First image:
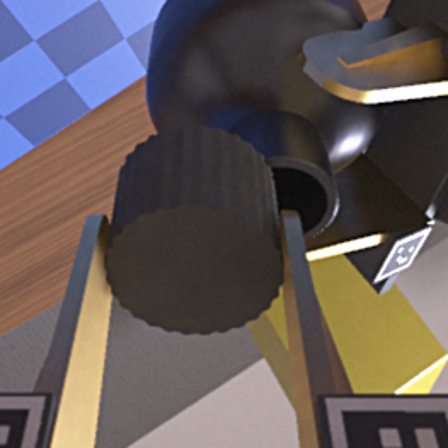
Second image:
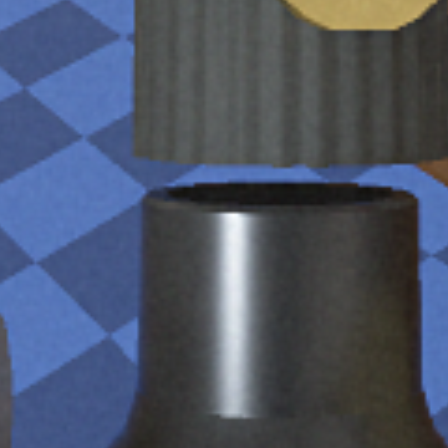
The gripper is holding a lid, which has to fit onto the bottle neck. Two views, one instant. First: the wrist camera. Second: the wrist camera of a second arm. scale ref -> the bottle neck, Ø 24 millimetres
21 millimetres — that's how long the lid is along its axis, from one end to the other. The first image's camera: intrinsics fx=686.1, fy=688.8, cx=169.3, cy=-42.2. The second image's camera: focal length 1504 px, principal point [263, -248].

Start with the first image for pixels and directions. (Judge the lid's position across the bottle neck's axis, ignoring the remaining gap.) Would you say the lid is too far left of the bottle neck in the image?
Yes
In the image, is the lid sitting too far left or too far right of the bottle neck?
Left
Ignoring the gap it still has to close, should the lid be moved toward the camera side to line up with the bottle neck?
No
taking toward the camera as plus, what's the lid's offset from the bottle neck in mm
+7 mm
